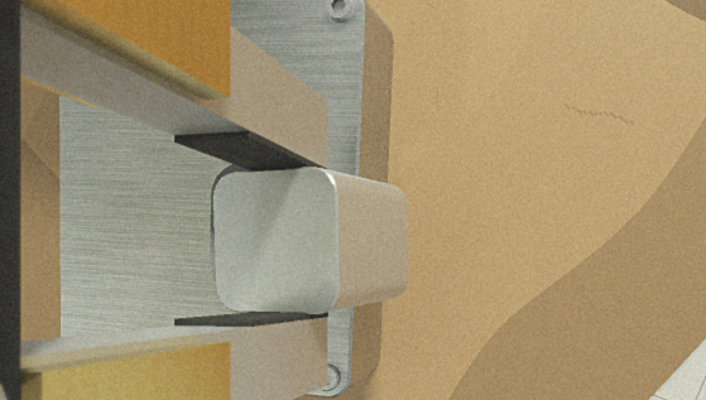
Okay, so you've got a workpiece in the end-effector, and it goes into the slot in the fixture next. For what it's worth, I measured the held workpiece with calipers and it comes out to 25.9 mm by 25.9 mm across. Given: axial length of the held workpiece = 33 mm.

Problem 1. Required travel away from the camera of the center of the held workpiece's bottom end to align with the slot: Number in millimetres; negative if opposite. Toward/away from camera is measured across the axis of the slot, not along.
22.2

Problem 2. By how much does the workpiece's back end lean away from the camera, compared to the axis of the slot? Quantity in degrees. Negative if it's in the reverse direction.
6.9

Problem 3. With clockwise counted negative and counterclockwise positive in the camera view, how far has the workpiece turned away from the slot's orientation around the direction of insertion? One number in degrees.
+3.9°

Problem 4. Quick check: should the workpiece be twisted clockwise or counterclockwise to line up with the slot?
clockwise

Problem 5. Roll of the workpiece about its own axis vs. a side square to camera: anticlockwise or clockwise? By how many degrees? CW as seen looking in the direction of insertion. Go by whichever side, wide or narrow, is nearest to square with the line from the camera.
anticlockwise, 1.3°

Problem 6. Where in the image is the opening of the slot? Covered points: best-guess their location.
(271, 232)

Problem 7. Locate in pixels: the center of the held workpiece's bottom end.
(356, 242)

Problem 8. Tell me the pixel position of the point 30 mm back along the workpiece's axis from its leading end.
(284, 241)

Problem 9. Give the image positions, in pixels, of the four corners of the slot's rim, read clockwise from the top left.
(211, 162), (337, 165), (332, 303), (209, 294)

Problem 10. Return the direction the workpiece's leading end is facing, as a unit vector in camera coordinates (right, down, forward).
[0.33, -0.06, 0.94]

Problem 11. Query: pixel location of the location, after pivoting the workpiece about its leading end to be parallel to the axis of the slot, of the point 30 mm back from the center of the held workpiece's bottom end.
(301, 243)
